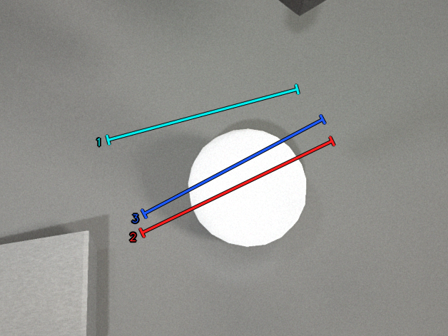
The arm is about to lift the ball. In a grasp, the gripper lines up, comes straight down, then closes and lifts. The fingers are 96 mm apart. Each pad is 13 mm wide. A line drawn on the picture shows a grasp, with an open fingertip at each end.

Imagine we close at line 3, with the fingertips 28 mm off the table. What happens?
It's held firmly, and lifts cleanly.
